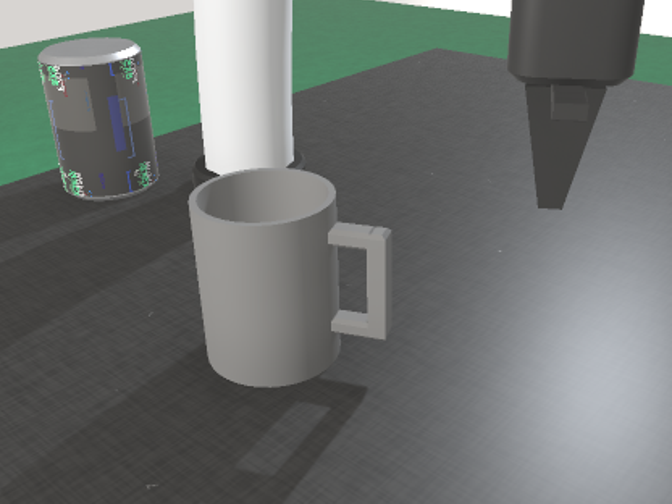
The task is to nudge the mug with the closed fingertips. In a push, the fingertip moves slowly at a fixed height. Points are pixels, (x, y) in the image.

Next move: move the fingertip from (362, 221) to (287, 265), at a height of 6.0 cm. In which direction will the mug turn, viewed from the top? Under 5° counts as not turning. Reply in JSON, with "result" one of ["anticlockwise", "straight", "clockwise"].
{"result": "clockwise"}
